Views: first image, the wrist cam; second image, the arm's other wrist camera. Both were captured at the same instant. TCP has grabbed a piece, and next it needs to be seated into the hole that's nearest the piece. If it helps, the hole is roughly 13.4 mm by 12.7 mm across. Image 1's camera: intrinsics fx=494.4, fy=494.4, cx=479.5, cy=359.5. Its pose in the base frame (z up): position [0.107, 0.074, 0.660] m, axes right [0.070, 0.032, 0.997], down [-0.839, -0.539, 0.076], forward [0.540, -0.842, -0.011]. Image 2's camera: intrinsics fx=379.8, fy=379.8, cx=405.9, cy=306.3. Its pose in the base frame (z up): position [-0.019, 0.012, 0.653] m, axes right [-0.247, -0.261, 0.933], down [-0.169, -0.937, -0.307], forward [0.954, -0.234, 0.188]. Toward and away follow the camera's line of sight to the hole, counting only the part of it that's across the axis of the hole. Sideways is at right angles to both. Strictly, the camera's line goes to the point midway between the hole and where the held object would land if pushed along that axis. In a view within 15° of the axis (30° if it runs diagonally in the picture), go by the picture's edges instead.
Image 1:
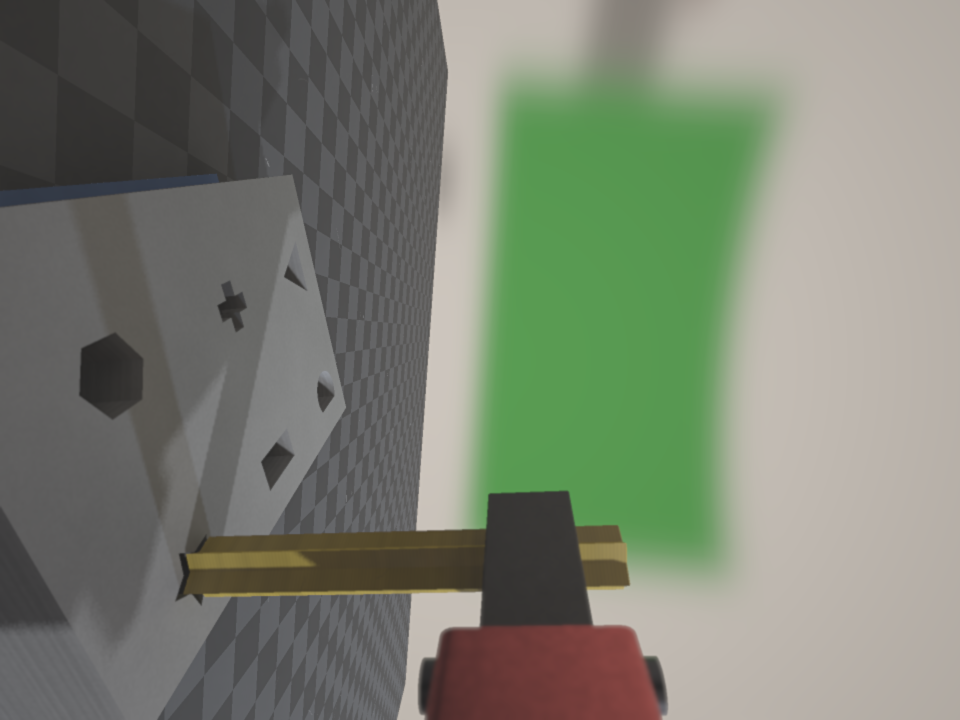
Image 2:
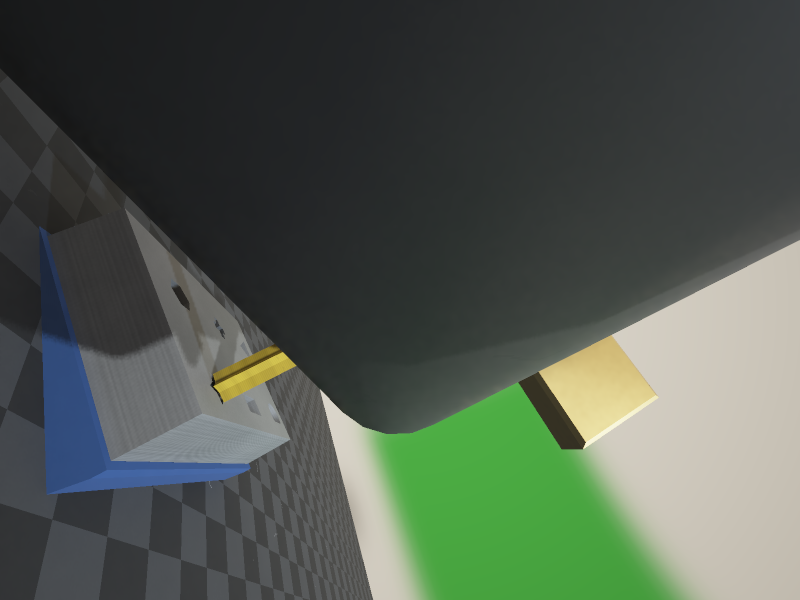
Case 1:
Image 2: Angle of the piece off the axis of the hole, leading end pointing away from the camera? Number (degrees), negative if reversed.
1

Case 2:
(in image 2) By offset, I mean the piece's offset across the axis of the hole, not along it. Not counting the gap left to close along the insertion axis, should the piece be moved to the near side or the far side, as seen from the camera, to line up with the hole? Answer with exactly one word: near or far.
near

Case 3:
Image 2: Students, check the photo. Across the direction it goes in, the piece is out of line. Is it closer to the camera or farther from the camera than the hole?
Farther

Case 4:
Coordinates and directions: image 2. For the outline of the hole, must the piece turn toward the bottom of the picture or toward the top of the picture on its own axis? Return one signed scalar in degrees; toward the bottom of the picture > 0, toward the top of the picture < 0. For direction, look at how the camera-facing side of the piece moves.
-2

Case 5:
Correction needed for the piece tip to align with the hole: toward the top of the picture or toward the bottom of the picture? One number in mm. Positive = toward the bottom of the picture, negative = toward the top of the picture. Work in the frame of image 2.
-0.3

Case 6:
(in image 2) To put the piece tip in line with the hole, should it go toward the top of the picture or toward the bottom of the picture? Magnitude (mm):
up, 0.3 mm
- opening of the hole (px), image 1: (196, 571)
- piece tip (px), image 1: (200, 568)
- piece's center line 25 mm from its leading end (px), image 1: (325, 565)
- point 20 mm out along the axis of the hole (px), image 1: (297, 566)
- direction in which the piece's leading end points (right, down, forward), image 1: [-1.00, 0.06, 0.08]
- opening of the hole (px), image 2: (218, 388)
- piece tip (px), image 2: (219, 389)
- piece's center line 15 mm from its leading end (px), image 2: (260, 369)
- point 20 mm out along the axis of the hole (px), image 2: (272, 361)
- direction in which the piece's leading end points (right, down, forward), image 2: [-0.87, 0.44, -0.22]
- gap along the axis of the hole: 0.3 mm
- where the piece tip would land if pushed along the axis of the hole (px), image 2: (219, 389)
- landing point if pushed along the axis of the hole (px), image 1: (199, 568)

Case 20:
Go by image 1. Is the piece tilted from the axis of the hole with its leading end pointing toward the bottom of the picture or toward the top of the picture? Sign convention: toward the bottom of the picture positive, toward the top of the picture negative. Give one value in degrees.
-1
